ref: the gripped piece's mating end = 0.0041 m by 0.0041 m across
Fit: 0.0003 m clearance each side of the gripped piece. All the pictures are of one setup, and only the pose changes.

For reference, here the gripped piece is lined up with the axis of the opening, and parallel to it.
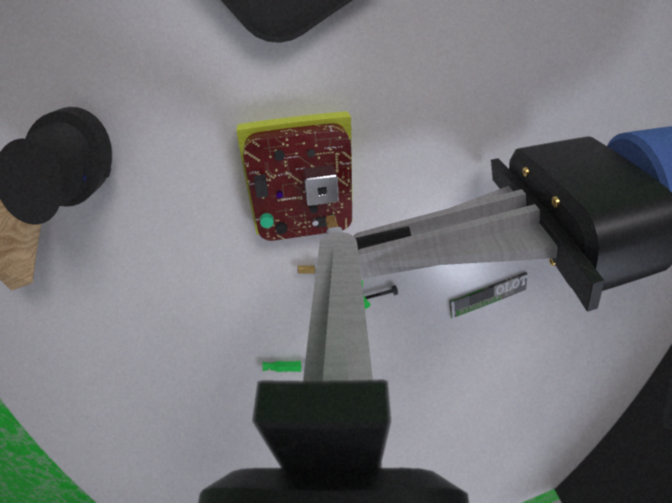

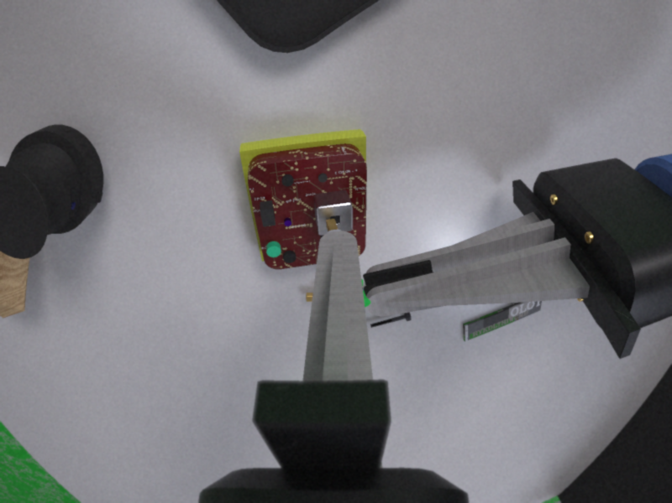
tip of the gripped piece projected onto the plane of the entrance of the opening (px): (329, 220)

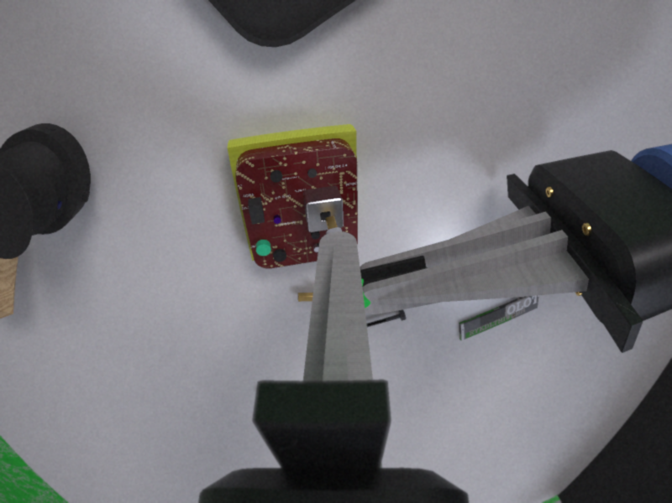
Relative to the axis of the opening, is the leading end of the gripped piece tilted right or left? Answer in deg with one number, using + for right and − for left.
+1
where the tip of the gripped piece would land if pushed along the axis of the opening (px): (330, 219)

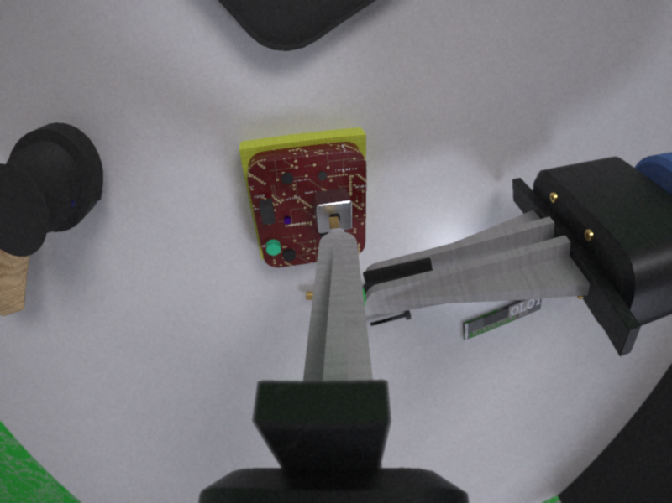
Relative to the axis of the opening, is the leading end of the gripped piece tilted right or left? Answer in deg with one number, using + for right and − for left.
+3
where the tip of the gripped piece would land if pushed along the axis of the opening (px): (332, 217)

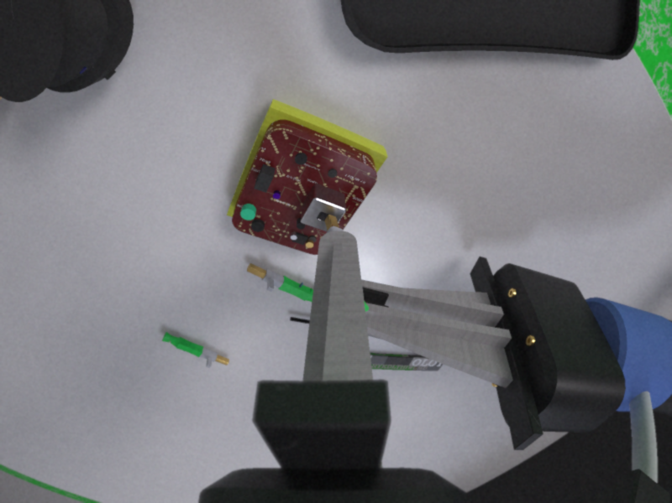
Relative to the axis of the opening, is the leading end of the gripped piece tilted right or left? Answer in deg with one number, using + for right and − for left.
-8
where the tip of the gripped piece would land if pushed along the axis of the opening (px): (330, 215)

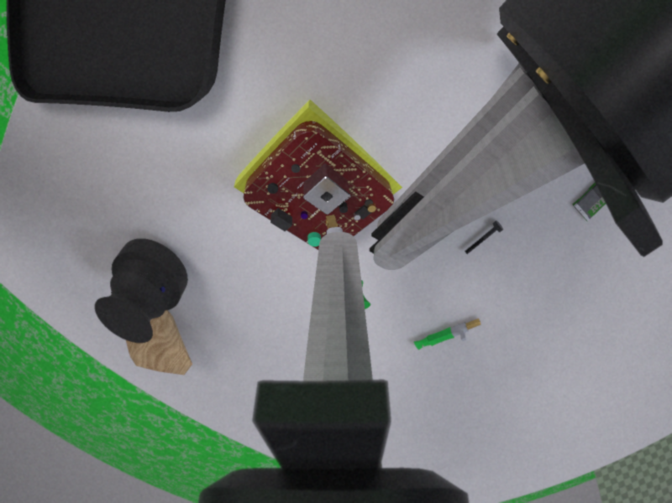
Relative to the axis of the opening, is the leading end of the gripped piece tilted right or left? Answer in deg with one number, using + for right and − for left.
-7
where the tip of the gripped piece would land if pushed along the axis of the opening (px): (329, 204)

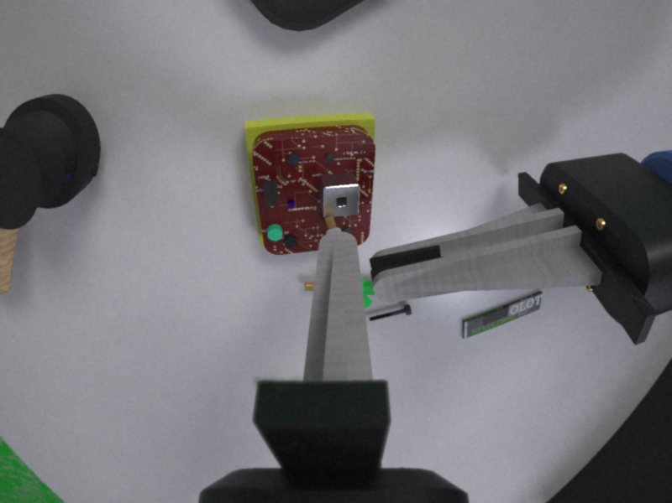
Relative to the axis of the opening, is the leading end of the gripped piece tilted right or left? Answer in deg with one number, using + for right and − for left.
-1
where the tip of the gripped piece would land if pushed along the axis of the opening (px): (328, 219)
